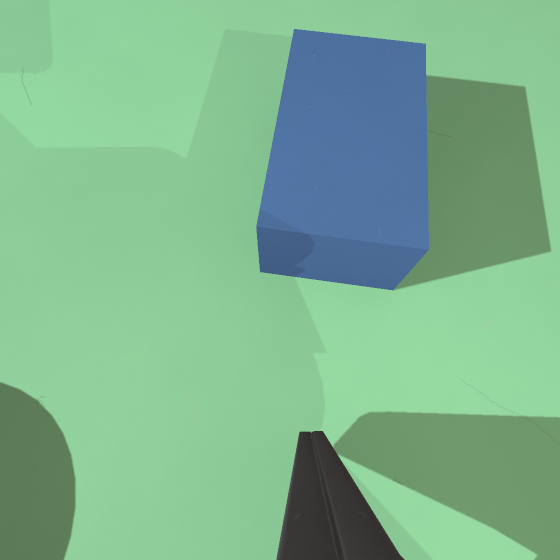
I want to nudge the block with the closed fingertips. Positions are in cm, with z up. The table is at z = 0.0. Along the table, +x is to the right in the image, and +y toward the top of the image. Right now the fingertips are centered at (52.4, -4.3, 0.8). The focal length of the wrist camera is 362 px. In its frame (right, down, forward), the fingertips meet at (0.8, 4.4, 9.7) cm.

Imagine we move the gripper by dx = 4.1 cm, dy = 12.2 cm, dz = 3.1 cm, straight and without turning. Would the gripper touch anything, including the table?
Yes

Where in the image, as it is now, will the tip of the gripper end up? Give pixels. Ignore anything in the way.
(437, 27)

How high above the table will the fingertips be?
3.8 cm
